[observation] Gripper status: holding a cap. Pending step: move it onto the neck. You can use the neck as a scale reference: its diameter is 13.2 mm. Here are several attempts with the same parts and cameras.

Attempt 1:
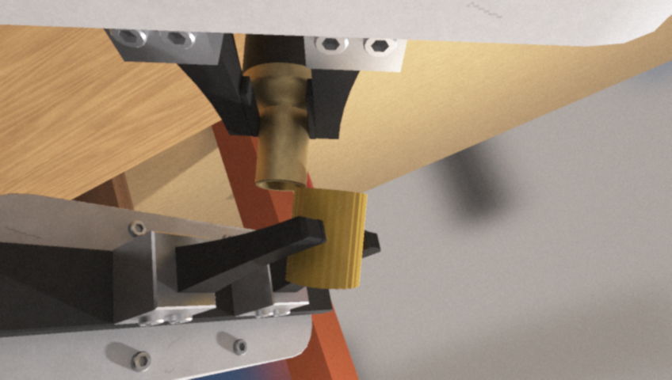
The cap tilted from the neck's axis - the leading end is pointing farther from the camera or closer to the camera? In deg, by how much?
9° closer
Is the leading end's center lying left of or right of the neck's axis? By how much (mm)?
12.5 mm right
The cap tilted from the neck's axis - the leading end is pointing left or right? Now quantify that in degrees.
2° right
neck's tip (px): [280, 186]
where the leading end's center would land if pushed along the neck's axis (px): [331, 184]
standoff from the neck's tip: 1.6 mm

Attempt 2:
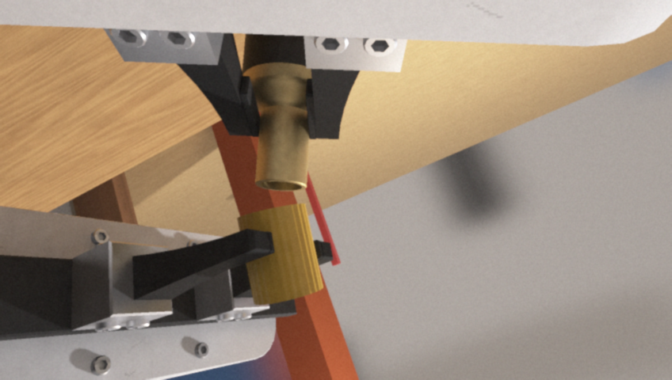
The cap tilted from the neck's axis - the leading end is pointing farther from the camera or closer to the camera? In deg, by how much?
4° closer
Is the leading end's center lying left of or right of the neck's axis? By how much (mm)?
2.0 mm left
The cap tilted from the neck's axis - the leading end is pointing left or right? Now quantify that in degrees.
16° left
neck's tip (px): [280, 186]
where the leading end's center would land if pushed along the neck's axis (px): [273, 188]
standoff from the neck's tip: 6.0 mm

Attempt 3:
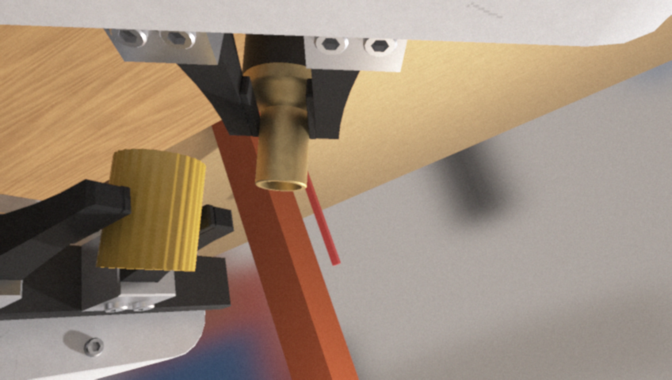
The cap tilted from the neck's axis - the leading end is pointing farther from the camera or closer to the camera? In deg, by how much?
0°
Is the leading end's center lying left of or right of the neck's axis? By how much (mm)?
27.1 mm left
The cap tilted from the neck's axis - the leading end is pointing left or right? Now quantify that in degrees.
0°
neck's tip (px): [280, 186]
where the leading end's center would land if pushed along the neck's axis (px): [161, 160]
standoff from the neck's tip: 0.1 mm

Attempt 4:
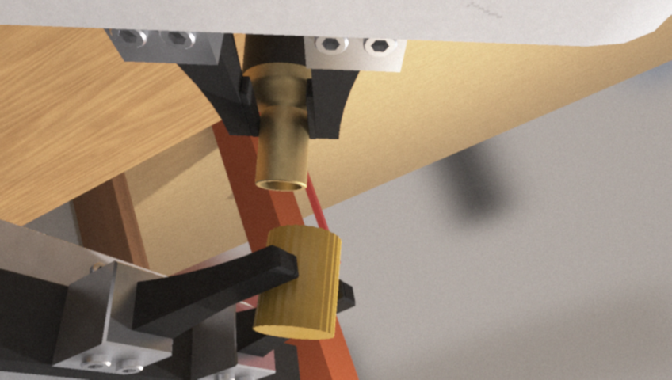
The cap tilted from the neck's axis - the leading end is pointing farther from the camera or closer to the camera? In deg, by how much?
15° farther
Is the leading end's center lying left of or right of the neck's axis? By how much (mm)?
6.8 mm right
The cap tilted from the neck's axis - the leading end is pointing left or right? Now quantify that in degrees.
4° right
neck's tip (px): [280, 186]
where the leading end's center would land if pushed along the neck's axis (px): [307, 185]
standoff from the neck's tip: 13.4 mm

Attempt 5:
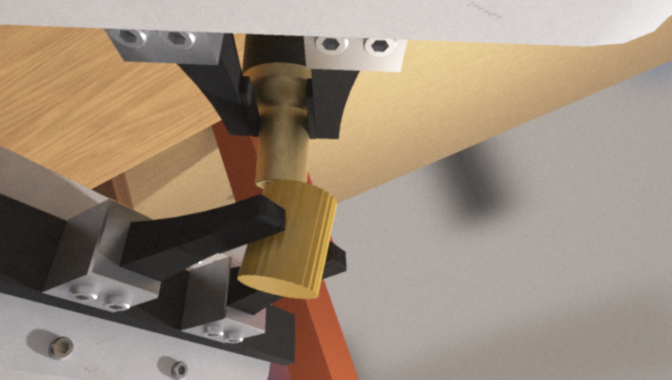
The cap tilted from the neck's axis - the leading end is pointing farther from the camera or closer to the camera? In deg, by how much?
13° farther
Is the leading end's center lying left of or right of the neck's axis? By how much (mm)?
5.0 mm right
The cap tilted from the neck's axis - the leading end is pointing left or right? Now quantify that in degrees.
10° right
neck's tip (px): [280, 186]
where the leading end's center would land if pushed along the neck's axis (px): [301, 182]
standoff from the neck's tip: 3.8 mm

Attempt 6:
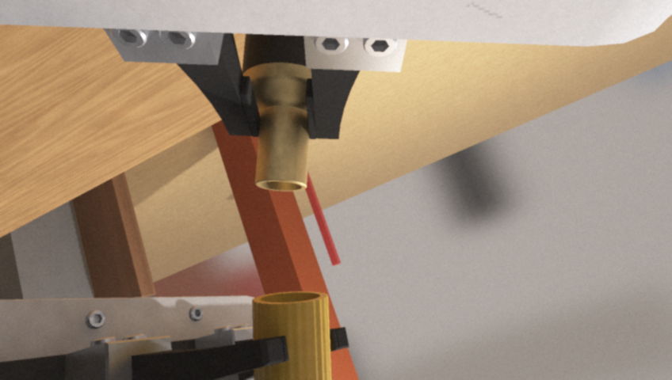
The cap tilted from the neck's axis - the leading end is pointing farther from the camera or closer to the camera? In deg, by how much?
6° closer
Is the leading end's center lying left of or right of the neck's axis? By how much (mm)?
4.1 mm right
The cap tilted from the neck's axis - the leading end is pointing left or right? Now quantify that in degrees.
5° left
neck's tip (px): [280, 186]
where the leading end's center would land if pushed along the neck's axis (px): [297, 185]
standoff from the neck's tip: 27.4 mm
